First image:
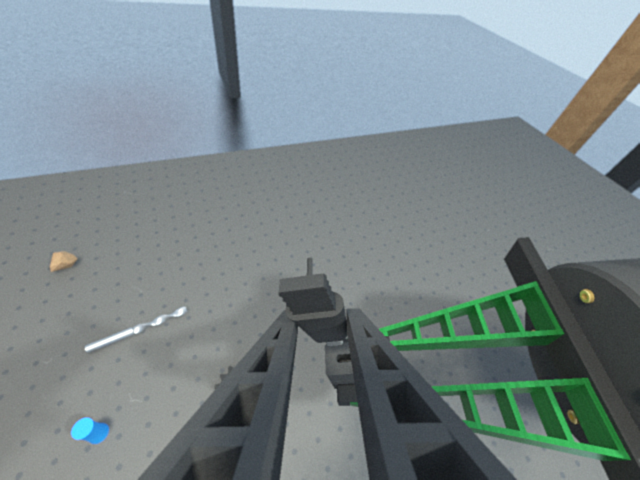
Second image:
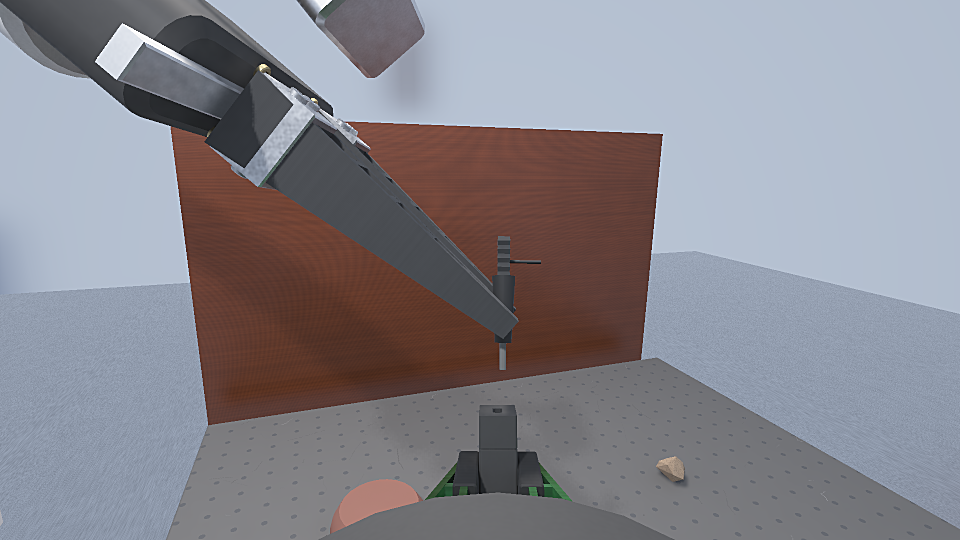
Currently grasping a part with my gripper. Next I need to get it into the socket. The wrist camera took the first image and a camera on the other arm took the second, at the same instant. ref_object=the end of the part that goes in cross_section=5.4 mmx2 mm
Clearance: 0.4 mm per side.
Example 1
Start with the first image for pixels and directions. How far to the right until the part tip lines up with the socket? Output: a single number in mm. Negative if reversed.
1.4

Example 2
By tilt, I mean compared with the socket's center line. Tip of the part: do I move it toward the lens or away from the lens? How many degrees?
Away from the lens, 2°

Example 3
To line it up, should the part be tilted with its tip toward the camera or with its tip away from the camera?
Tilt it 2° with its tip away from the camera.

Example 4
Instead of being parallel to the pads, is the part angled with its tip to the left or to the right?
Right

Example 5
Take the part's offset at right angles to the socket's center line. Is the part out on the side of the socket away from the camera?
Yes

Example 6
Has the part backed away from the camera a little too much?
Yes

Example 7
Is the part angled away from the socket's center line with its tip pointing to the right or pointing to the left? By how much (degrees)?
Right, 4°

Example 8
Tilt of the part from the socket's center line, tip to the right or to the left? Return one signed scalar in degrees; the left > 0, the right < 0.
-4
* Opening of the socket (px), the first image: [344, 357]
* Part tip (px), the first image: [334, 342]
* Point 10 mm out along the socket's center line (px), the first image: [341, 349]
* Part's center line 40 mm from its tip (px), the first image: [302, 284]
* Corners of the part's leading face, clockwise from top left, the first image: [327, 340], [342, 338], [343, 344], [327, 346]
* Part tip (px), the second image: [502, 369]
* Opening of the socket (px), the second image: [497, 410]
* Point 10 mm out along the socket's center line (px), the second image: [497, 376]
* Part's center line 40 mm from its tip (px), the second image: [503, 241]
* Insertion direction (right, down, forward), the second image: [0.01, 1.00, -0.06]
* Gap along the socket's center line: 12.0 mm
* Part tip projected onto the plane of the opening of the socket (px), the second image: [503, 408]
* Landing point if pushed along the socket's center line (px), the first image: [339, 353]

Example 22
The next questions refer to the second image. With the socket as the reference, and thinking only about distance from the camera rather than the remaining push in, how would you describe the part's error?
Further from the camera than the target
